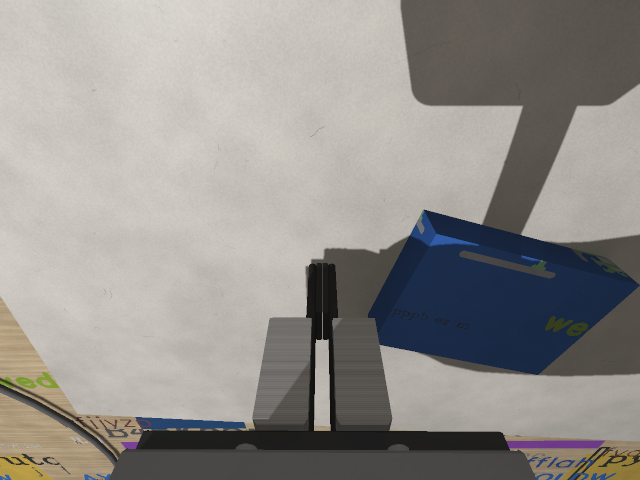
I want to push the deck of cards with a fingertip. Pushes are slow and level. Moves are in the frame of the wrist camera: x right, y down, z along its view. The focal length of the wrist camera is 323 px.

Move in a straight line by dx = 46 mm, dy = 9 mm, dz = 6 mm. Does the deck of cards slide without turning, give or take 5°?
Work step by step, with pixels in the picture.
The push goes from (322, 276) to (424, 295).
In the picture, it goes mostly right.
The center of mass is at (487, 301). Projected to the push's height, it's at (491, 308).
The push's line passes through the center of mass.
Pushing right, through the center of mass, slides it with almost no turn.
Answer: Yes.

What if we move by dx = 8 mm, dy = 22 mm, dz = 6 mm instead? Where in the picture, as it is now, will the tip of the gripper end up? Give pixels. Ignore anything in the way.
(340, 325)
